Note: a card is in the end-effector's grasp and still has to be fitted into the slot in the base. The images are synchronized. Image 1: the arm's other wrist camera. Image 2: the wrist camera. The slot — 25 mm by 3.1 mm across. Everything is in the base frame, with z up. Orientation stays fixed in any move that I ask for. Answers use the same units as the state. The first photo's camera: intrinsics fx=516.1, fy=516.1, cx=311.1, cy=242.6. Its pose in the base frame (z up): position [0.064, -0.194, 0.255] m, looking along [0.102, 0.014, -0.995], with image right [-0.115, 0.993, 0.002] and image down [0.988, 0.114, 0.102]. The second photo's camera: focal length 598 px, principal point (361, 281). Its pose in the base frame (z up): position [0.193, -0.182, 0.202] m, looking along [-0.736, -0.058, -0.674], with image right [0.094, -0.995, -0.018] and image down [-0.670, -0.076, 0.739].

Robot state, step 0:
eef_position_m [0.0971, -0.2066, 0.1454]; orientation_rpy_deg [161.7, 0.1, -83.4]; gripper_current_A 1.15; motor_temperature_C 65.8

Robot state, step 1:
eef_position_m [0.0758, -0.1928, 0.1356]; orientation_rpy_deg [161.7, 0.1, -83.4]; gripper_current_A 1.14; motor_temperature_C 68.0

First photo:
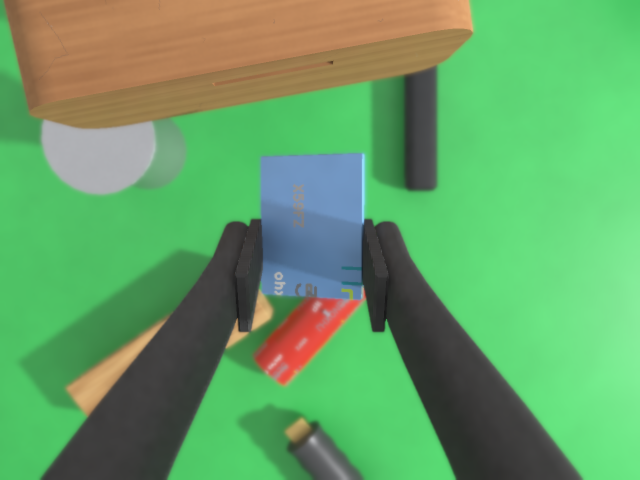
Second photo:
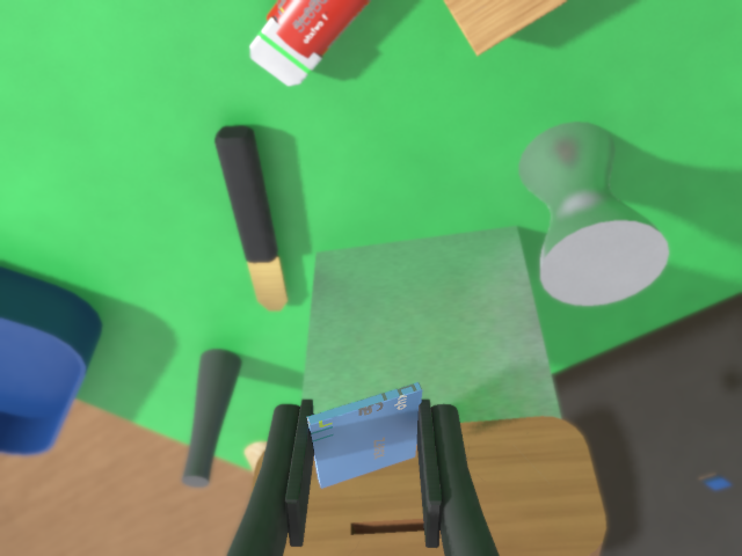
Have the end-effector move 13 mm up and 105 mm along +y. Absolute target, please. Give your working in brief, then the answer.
Now at [0.0758, -0.1928, 0.1356]
Move by [0.0000, 0.1050, 0.0130]
x: 0.0758 + 0.0000 = 0.0758
y: -0.1928 + 0.1050 = -0.0878
z: 0.1356 + 0.0130 = 0.1486
=> [0.0758, -0.0878, 0.1486]
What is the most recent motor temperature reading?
68.0 C
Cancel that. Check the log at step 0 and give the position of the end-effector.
[0.0971, -0.2066, 0.1454]
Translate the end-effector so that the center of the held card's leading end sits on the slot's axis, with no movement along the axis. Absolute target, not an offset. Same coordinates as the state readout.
[0.0772, -0.1974, 0.1433]
